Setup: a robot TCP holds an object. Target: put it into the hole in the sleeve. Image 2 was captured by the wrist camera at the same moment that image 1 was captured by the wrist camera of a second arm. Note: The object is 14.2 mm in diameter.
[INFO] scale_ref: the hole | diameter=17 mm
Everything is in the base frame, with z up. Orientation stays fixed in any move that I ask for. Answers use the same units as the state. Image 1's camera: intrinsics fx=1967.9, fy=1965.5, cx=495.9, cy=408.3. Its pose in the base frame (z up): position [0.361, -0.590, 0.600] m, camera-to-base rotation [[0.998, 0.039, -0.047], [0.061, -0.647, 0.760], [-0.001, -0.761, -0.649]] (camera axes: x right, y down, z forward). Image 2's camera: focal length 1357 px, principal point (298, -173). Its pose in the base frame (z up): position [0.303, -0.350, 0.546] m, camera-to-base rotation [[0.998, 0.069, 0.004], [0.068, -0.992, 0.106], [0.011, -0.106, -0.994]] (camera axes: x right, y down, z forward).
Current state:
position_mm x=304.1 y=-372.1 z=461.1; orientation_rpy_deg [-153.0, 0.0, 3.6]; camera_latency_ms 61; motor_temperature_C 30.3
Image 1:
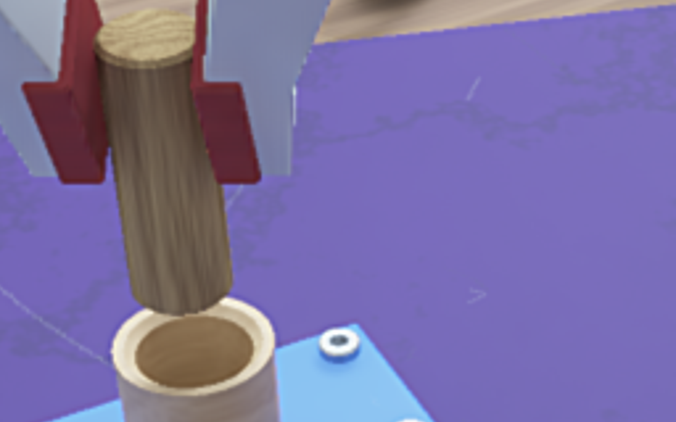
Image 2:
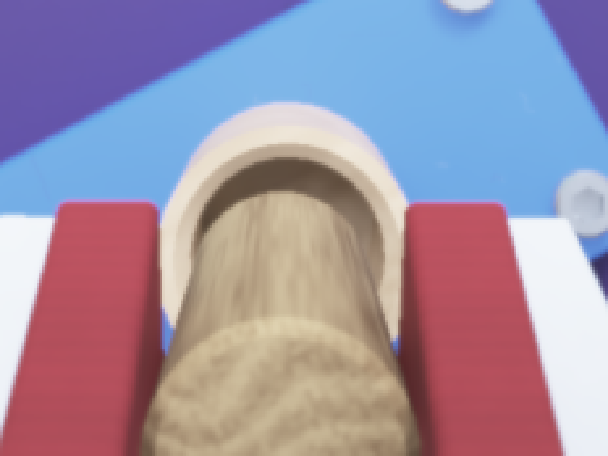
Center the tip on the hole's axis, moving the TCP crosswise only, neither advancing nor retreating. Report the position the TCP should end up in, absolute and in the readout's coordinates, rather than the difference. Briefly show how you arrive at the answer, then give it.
Now at x=304.1 y=-372.1 z=461.1
Move by x=0.6 y=-0.2 z=0.0
x: 304.1 + 0.6 = 304.7
y: -372.1 - 0.2 = -372.3
z: 461.1 + 0.0 = 461.1
Answer: x=304.7 y=-372.3 z=461.1
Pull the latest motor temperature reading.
30.3 C
